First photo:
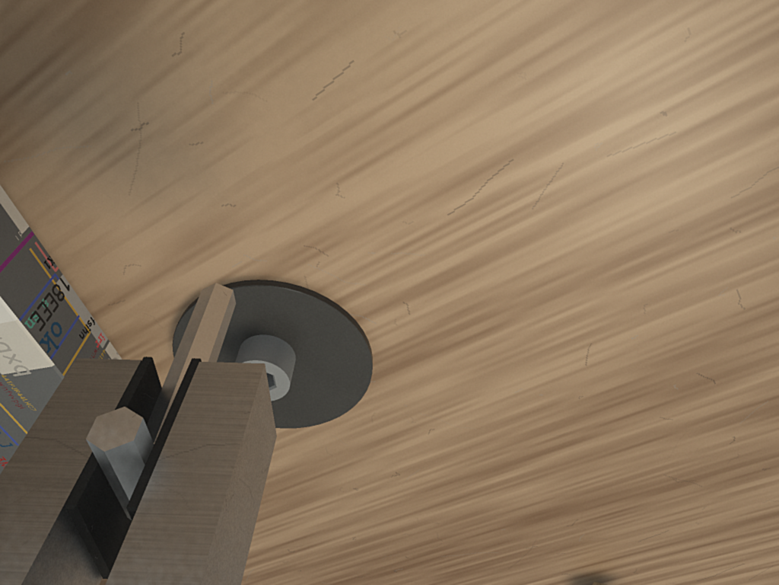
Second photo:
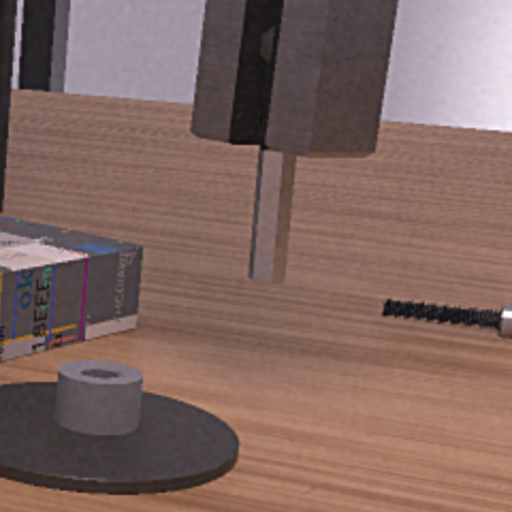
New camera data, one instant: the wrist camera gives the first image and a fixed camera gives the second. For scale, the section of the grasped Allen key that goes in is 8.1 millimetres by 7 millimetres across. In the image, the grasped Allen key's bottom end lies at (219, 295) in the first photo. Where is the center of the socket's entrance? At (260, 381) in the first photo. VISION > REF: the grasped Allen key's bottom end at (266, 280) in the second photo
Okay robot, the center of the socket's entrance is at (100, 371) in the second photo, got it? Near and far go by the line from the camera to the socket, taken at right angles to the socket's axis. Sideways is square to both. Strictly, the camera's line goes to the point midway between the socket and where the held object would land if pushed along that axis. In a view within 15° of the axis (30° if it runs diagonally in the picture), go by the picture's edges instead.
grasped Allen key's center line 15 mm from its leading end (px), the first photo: (202, 342)
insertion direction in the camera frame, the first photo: [0.04, -0.62, 0.78]
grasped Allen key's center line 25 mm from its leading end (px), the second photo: (276, 166)
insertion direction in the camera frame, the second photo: [-0.05, 0.96, 0.26]
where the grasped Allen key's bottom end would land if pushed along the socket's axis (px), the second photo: (258, 349)
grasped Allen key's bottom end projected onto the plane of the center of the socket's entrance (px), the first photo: (235, 255)
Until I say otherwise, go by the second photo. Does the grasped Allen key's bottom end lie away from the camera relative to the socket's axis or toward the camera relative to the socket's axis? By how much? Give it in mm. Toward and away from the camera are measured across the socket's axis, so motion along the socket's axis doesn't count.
away, 30.8 mm
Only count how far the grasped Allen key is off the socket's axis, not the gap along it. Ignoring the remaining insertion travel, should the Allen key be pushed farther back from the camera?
No.
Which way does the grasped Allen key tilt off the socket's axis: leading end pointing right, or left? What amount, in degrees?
right, 1°
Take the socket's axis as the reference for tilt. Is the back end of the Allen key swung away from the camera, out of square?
No
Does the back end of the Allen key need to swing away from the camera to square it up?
Yes
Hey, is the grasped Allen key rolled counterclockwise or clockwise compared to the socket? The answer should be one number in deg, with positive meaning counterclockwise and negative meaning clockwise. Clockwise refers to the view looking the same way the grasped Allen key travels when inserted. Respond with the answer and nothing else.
-2
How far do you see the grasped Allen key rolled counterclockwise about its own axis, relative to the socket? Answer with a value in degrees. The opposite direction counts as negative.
-2
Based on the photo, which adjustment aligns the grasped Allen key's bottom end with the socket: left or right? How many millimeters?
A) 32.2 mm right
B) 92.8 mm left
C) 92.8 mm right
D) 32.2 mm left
D
